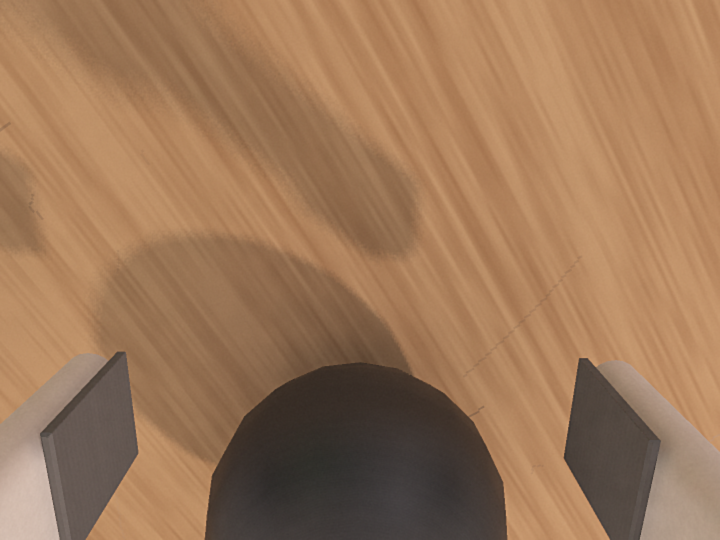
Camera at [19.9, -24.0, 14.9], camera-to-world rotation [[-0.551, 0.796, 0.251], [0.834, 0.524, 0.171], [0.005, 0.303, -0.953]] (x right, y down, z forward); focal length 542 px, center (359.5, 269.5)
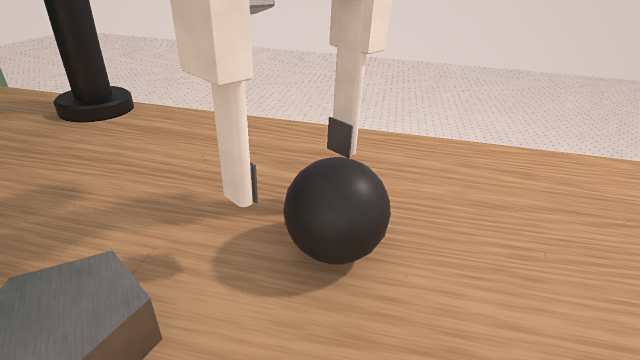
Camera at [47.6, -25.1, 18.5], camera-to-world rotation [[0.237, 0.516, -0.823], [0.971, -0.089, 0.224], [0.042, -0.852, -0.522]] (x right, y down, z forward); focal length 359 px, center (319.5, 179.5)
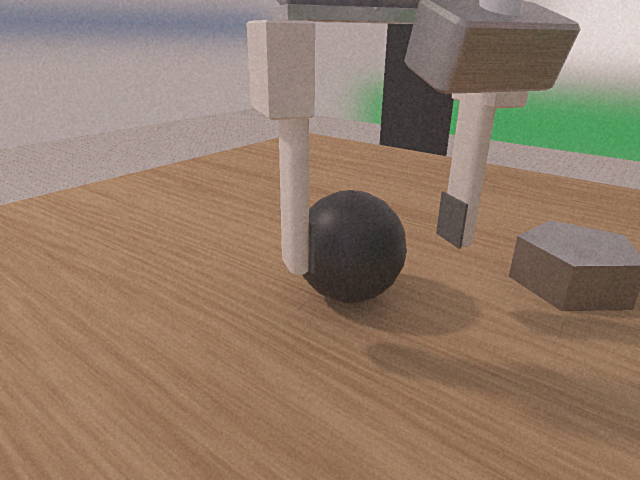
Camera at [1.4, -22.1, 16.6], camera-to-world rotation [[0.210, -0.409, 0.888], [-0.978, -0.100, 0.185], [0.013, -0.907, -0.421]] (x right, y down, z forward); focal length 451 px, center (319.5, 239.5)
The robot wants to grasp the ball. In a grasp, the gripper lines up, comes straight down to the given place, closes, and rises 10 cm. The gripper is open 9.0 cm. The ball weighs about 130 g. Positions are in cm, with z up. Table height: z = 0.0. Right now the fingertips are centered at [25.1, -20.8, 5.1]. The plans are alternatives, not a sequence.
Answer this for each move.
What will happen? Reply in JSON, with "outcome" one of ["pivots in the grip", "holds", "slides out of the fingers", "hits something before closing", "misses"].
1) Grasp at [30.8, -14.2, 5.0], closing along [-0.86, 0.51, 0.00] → {"outcome": "misses"}
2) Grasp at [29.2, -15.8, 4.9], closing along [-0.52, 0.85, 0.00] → {"outcome": "hits something before closing"}
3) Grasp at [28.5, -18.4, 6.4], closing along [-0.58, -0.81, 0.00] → {"outcome": "slides out of the fingers"}
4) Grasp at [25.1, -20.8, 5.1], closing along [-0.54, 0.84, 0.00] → {"outcome": "slides out of the fingers"}
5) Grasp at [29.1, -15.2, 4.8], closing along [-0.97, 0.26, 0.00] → {"outcome": "slides out of the fingers"}
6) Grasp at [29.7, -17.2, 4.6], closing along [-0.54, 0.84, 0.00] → {"outcome": "holds"}
